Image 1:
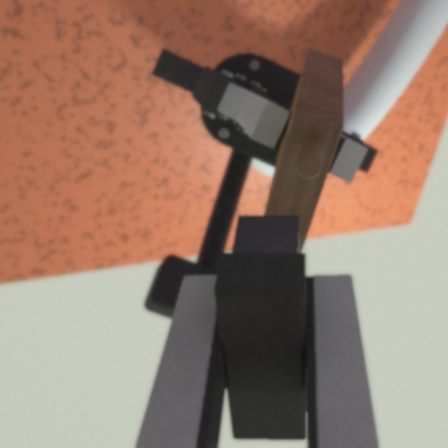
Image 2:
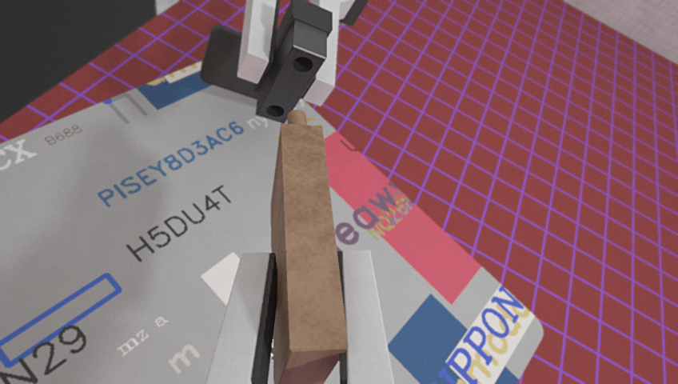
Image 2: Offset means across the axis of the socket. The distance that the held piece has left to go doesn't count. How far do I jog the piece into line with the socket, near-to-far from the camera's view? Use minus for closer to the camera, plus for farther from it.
-5.1 mm

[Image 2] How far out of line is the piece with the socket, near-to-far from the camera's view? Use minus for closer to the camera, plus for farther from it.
+5.1 mm

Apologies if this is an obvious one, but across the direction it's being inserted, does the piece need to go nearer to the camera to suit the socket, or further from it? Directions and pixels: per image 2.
nearer

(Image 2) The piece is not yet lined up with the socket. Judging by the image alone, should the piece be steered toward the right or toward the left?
Toward the left

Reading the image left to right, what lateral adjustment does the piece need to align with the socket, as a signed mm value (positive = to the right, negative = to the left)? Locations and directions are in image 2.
-2.5 mm

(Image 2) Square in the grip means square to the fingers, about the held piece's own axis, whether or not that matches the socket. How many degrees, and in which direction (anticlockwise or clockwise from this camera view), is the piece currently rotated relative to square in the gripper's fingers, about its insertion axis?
11°, clockwise

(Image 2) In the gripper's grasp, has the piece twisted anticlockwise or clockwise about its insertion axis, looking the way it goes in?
Clockwise

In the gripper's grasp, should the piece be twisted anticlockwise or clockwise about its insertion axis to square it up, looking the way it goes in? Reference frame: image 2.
Anticlockwise

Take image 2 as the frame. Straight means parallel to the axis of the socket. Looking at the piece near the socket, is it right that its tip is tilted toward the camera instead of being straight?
No

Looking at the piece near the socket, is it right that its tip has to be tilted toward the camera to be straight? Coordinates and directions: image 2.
Yes

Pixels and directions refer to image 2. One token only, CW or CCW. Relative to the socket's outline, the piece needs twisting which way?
CW

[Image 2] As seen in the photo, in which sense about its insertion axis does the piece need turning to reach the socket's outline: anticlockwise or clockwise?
clockwise

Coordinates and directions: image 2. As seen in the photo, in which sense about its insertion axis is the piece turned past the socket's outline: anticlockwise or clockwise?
anticlockwise

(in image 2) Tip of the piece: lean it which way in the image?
Right

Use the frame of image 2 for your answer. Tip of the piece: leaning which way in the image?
Left

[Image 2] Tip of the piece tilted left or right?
Left
